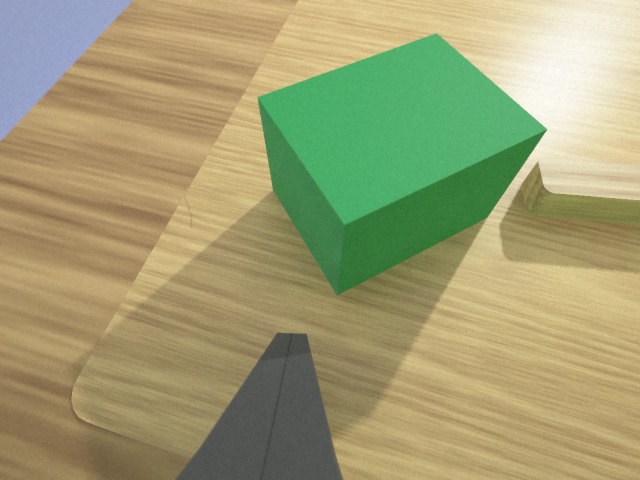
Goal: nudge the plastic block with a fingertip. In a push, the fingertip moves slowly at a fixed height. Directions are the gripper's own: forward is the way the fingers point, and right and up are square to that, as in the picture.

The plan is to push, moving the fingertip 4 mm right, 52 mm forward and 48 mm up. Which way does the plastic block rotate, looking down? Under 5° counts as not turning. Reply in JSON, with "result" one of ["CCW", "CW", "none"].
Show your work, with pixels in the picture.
The push goes from (292, 344) to (313, 175).
In the picture, it goes mostly up.
The center of mass is at (386, 164). Projected to the push's height, it's at (381, 186).
The push's line passes left of the center of mass.
Pushing up, left of the center of mass, turns it clockwise.
Answer: {"result": "CW"}

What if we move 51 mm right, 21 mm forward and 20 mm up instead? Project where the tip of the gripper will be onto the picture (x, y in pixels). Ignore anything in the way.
(438, 270)
